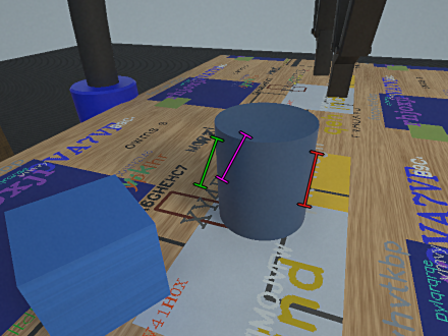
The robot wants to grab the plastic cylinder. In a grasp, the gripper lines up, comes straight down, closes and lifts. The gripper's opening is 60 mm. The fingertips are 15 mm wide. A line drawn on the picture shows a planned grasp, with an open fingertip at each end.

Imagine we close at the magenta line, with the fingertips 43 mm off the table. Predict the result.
It's held firmly, and lifts cleanly.
